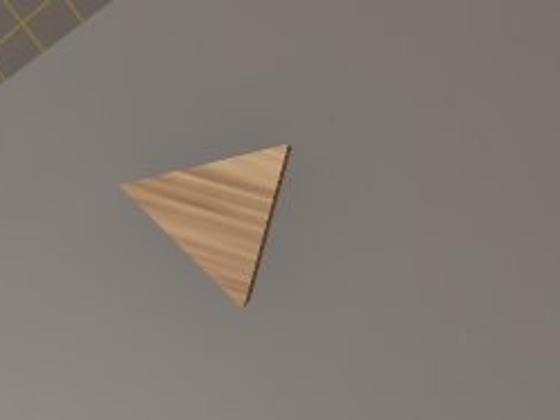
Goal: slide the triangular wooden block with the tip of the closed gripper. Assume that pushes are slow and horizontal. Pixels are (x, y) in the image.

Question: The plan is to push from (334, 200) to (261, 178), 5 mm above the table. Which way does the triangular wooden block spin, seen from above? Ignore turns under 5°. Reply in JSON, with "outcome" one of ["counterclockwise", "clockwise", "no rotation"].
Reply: {"outcome": "counterclockwise"}

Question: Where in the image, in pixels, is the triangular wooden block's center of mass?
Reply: (221, 212)
